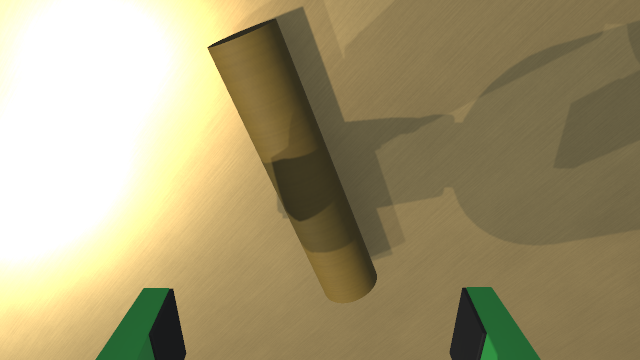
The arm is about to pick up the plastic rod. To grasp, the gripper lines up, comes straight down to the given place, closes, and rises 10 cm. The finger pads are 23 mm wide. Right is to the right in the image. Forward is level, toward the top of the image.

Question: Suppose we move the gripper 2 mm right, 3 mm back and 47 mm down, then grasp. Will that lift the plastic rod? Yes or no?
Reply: Yes

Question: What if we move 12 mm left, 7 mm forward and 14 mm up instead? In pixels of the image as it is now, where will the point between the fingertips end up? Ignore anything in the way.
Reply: [266, 346]

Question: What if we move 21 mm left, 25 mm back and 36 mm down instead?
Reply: [260, 299]
